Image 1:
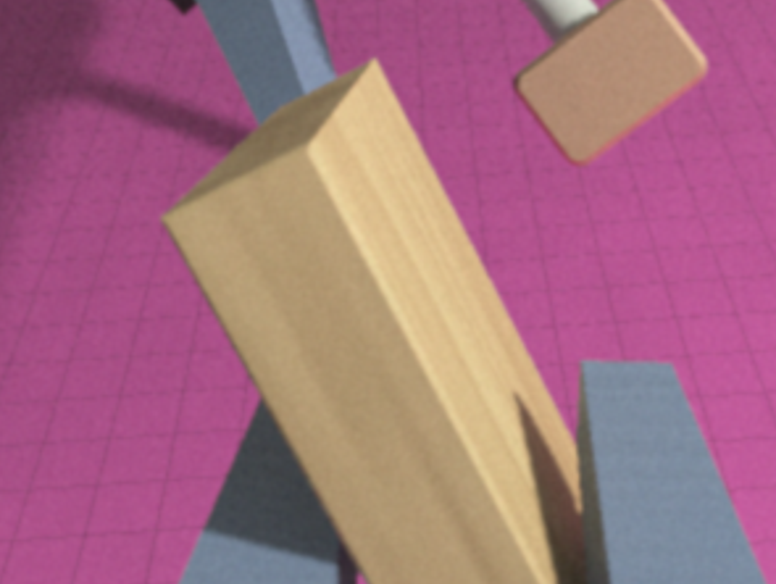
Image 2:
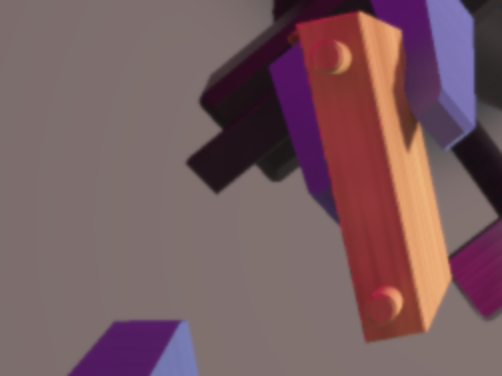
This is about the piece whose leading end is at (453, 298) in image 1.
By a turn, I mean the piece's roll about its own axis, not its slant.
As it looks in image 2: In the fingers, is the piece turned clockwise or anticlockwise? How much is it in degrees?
clockwise, 27°

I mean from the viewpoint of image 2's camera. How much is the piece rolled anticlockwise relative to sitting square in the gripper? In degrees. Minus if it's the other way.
-27
